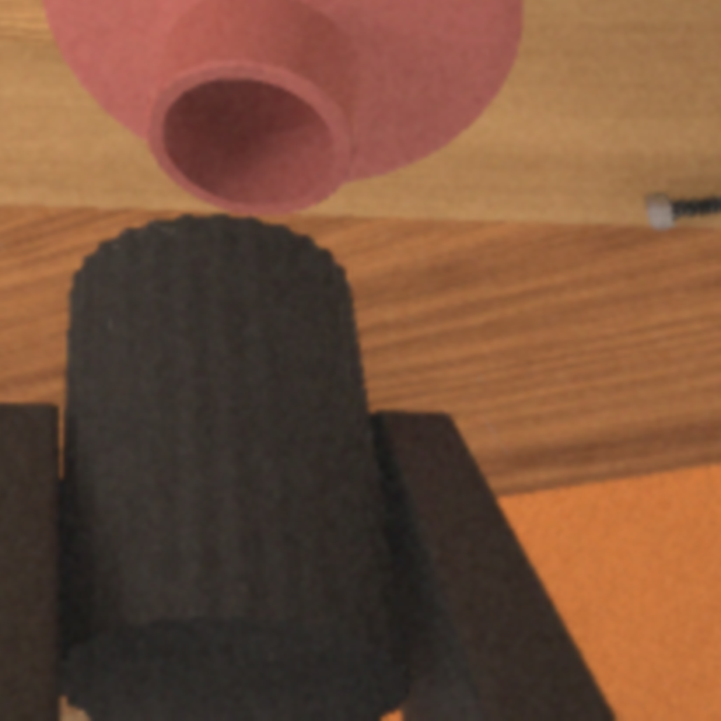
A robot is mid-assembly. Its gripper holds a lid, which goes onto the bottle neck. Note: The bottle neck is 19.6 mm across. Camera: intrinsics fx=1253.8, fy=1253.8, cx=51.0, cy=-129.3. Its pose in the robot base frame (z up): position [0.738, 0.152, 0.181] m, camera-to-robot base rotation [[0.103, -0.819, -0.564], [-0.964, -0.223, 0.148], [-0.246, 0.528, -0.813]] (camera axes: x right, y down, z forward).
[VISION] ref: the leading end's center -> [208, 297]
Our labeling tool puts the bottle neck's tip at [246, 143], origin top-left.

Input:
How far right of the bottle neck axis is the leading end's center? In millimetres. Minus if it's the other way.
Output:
-1.0

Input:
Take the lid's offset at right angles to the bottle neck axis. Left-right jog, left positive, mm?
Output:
-1.0 mm

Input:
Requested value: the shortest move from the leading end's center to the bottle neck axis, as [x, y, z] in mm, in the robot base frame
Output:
[4.6, -0.7, 0.0]

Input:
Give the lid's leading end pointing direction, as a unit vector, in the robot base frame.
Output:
[0.08, 0.21, -0.98]

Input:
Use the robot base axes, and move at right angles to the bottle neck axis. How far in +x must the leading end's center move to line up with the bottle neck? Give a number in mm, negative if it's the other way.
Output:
4.6

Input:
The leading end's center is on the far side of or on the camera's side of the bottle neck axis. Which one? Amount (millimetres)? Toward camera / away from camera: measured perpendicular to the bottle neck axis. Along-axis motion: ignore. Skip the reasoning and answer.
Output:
4.6 mm to the far side

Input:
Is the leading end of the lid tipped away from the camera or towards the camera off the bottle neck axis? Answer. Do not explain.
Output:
Towards

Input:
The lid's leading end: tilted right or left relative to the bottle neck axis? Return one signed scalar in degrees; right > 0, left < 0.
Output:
-12

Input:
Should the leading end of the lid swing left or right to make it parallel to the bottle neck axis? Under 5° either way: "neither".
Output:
Right

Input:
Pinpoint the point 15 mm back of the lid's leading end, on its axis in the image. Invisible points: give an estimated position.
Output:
[218, 471]

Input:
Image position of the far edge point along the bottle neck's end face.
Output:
[234, 215]

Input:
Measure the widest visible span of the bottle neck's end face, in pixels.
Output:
213

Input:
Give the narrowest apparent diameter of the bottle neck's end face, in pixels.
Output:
151

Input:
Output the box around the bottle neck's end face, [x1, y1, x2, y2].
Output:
[144, 63, 354, 218]

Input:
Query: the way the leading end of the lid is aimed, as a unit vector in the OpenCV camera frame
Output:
[0.05, -0.63, 0.78]

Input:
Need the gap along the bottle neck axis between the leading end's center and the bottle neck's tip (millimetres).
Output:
14.5

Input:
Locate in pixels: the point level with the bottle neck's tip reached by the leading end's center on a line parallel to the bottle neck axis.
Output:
[230, 175]

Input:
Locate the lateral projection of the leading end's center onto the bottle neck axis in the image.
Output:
[226, 265]
